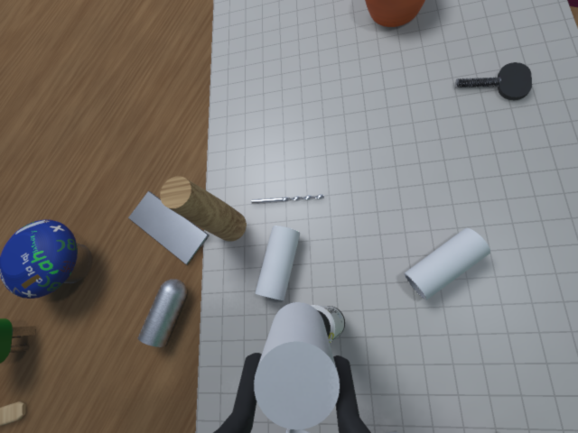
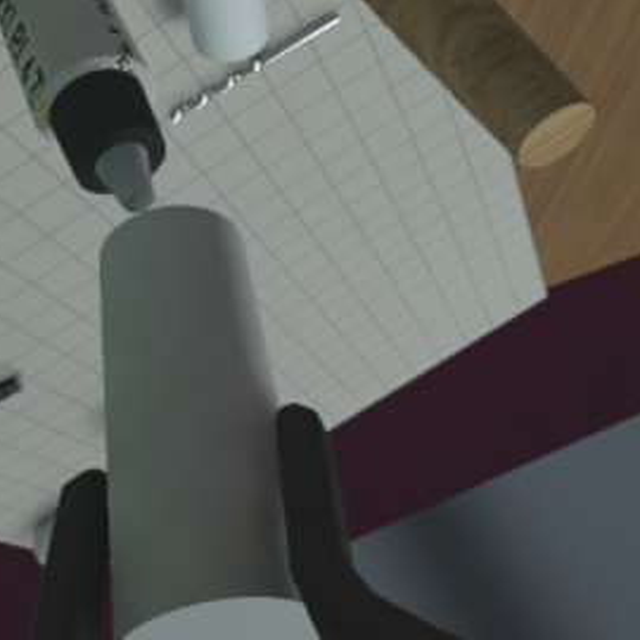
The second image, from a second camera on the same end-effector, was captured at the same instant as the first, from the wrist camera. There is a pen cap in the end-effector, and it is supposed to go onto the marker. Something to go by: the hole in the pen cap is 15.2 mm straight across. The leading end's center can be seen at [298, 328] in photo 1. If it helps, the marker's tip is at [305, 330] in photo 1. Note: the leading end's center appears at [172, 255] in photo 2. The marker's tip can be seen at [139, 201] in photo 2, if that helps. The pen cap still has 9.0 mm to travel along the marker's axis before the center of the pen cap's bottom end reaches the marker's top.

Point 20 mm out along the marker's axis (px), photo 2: [196, 330]
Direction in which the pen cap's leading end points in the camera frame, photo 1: [0.02, 0.07, 1.00]
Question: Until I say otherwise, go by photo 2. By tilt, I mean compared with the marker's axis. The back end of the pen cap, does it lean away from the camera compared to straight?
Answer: No
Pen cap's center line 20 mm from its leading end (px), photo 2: [190, 399]
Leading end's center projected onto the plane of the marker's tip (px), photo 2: [147, 201]
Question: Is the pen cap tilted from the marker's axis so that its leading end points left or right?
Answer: Right
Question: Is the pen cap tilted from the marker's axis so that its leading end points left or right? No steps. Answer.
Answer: Right
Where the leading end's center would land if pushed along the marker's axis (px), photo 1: [303, 327]
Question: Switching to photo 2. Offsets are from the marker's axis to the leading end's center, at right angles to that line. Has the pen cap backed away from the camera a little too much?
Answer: Yes
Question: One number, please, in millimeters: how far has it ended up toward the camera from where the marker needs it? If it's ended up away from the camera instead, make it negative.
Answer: -0.8 mm
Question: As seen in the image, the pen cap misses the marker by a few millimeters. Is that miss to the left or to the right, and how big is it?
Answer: To the right, 1.0 mm
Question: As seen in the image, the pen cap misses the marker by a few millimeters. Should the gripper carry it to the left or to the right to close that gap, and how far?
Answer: To the left, 1.0 mm
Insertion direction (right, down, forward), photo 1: [0.21, 0.27, 0.94]
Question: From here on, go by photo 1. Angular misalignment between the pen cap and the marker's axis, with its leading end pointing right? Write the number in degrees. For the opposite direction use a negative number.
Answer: -11.1
